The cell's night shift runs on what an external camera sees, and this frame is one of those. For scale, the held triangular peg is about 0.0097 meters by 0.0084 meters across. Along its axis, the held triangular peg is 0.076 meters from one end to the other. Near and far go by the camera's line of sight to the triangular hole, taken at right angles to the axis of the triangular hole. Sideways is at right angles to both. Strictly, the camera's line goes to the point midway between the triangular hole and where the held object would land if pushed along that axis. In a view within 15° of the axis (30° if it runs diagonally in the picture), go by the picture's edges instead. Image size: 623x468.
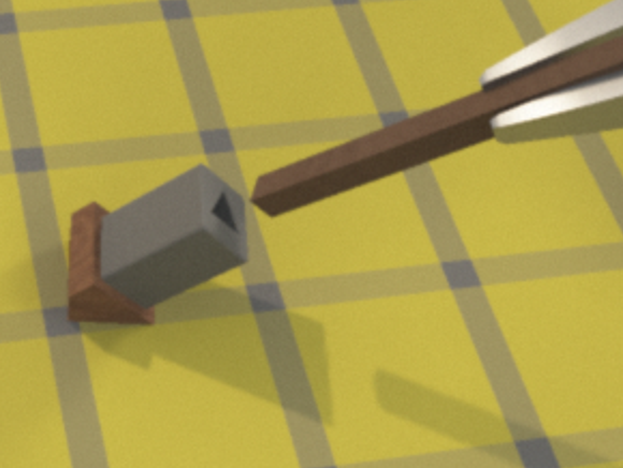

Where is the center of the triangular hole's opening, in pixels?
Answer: (225, 212)

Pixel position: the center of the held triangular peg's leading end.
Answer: (257, 199)

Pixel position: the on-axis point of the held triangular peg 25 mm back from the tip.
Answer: (365, 159)

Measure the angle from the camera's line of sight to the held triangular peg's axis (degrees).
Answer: 67

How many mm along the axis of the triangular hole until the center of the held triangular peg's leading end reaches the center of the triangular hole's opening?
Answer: 7 mm

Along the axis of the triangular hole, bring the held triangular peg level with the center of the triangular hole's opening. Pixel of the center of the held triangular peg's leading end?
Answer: (230, 213)

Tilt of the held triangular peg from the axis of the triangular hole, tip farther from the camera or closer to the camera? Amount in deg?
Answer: 1° closer

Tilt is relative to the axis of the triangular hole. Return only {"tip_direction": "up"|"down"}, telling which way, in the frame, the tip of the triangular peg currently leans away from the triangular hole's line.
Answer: {"tip_direction": "up"}

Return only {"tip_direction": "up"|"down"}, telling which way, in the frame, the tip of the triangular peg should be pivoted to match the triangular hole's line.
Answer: {"tip_direction": "down"}

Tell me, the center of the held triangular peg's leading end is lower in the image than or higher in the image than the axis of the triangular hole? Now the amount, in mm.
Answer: 1 mm lower
